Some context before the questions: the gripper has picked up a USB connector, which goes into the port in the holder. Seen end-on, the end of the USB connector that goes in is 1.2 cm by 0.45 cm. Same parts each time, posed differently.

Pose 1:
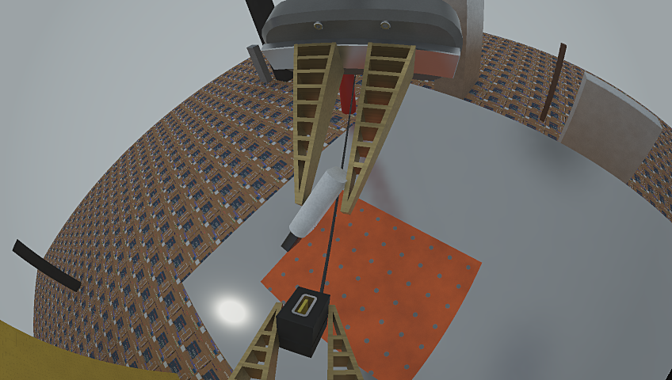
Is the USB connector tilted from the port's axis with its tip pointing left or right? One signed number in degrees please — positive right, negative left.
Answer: -26

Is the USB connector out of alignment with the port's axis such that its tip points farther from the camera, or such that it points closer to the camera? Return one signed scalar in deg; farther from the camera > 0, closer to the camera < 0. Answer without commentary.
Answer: +15

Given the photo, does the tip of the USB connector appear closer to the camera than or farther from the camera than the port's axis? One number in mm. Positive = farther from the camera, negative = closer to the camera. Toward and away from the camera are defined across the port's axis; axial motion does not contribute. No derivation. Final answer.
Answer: +21
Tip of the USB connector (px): (290, 244)
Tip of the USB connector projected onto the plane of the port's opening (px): (289, 277)
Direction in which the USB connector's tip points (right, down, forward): [-0.54, 0.76, 0.36]

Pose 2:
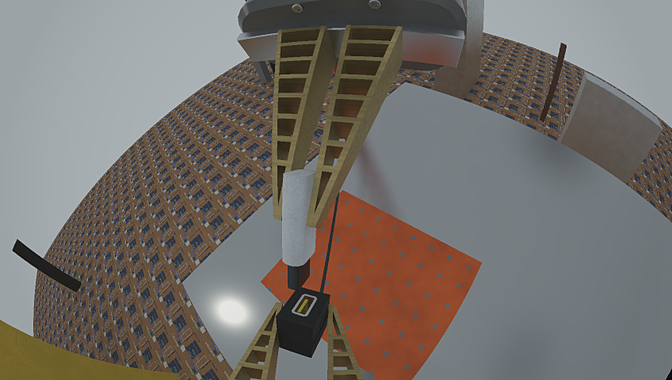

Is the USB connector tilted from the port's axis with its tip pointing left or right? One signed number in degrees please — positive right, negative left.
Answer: +1

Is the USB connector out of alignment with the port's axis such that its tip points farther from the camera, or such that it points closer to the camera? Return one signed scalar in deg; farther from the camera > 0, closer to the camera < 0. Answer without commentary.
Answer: -3

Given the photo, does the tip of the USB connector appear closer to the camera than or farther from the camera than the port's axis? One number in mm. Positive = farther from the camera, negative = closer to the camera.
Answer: -5
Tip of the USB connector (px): (299, 282)
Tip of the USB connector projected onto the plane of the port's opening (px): (298, 311)
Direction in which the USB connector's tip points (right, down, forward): [-0.06, 0.98, 0.19]

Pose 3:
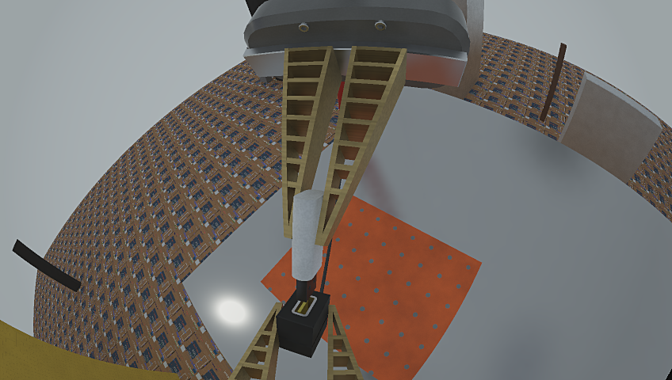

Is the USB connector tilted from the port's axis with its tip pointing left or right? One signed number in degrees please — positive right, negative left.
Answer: +1

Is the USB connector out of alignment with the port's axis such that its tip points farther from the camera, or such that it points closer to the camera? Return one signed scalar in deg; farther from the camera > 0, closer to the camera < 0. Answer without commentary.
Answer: -2

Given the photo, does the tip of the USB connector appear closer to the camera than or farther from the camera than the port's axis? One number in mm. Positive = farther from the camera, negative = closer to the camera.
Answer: -2
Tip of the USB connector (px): (306, 293)
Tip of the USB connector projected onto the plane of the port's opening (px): (305, 307)
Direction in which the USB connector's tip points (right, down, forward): [-0.07, 0.98, 0.19]

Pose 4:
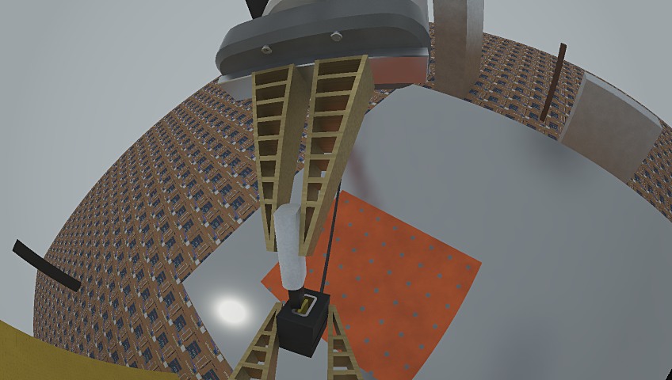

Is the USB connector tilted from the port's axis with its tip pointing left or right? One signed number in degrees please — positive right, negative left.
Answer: +7

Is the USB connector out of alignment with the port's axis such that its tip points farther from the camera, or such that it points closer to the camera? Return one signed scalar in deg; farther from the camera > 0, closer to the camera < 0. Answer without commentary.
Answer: -2

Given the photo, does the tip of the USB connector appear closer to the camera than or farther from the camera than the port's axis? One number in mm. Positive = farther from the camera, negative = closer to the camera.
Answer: +1
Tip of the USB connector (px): (298, 300)
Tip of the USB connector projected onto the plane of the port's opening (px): (298, 302)
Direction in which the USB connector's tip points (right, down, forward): [0.04, 0.98, 0.20]

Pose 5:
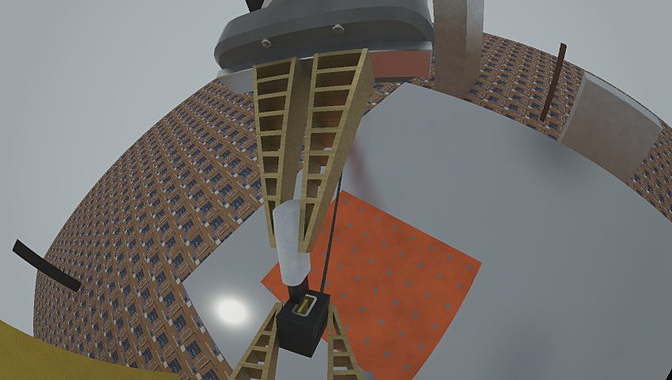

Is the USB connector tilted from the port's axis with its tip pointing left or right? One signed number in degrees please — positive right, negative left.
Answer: +7

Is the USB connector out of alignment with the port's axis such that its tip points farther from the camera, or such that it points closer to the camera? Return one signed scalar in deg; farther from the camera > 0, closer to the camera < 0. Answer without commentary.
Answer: 0

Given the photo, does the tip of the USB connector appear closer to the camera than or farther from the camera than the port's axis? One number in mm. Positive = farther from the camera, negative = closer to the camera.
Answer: +3
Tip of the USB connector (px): (300, 296)
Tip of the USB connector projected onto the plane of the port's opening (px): (299, 300)
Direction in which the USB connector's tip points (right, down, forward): [0.04, 0.97, 0.24]

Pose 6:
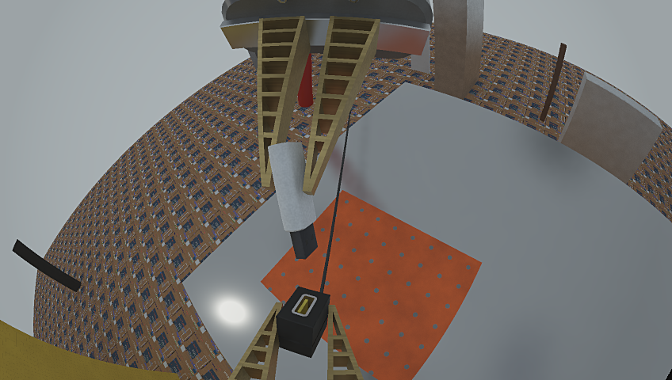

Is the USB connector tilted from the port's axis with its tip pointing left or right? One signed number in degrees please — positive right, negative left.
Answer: +15

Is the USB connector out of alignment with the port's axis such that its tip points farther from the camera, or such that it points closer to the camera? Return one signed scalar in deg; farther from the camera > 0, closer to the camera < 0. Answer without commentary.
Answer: -8

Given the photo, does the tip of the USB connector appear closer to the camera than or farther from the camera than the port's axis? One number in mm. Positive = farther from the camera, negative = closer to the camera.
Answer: +2
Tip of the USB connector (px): (307, 252)
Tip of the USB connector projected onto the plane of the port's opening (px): (305, 302)
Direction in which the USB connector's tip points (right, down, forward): [0.18, 0.98, 0.11]
